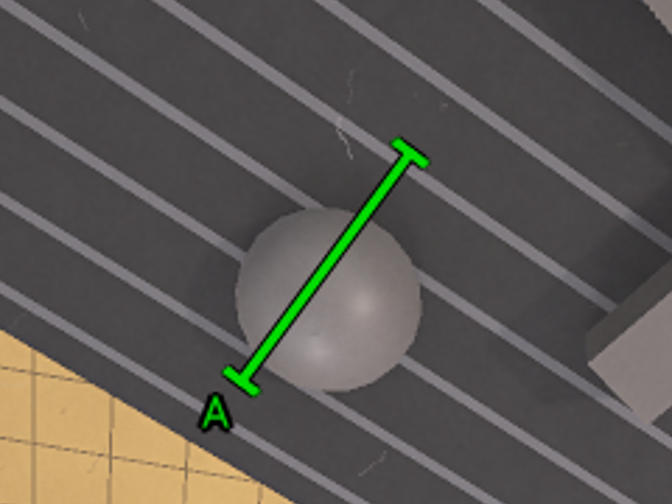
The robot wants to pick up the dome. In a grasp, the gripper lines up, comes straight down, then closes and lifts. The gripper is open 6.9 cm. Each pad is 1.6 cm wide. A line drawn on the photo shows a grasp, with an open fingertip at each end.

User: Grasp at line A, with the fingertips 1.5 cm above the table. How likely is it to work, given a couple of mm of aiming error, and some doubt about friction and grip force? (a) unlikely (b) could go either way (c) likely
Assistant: a
